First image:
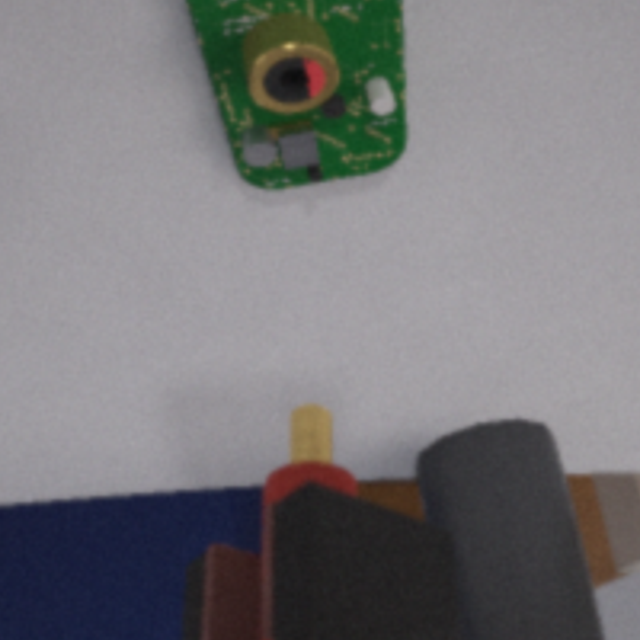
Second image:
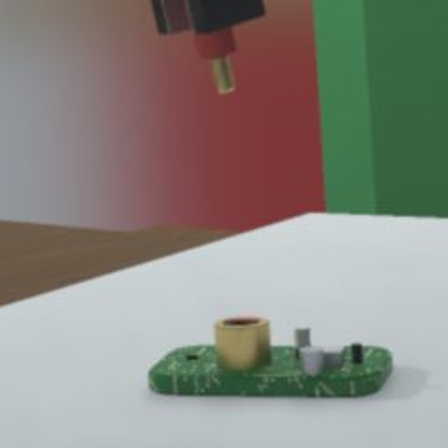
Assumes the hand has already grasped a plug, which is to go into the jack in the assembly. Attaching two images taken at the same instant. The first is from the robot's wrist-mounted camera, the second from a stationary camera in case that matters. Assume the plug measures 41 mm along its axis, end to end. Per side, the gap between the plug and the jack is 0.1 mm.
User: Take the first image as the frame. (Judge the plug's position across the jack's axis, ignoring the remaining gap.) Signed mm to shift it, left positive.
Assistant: -7.2 mm
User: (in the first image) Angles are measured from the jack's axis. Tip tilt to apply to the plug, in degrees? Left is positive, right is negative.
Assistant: +7.5°
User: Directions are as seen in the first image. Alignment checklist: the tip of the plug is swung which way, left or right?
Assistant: right
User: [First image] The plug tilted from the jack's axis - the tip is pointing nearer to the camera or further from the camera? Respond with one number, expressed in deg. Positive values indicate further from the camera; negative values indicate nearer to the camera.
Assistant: +8.1
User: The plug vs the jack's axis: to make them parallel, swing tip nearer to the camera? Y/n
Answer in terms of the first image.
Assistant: yes
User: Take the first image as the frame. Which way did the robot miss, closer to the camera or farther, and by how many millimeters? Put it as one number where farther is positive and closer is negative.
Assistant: +1.8 mm
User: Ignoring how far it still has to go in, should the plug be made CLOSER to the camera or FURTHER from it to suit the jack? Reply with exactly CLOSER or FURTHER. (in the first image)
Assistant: CLOSER
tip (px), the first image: (311, 411)
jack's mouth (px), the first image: (293, 80)
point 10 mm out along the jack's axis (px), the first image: (301, 112)
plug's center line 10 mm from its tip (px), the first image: (310, 477)
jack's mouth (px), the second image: (241, 322)
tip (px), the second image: (226, 91)
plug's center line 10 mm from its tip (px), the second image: (218, 57)
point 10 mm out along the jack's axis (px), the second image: (239, 287)
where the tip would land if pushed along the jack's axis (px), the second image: (241, 327)
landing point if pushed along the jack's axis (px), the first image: (255, 95)
